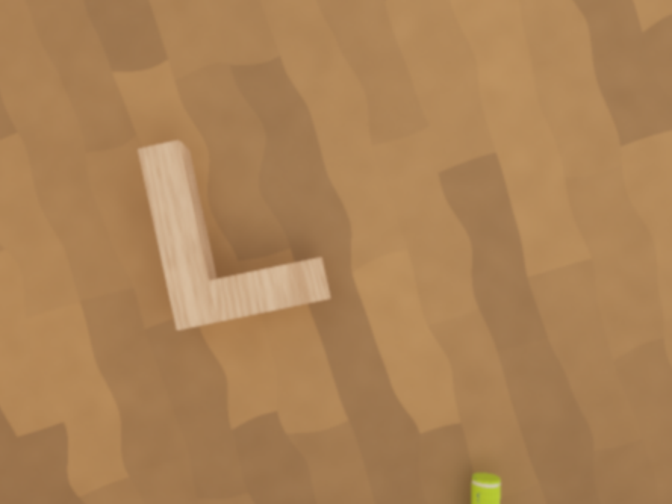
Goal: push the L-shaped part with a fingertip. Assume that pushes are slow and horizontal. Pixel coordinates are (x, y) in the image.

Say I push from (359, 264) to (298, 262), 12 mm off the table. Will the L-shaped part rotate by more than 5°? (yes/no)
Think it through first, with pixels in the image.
In the image, it goes mostly left.
The center of mass is at (217, 257).
The push's line passes through the center of mass.
Pushing left, through the center of mass, slides it with almost no turn.
Answer: no
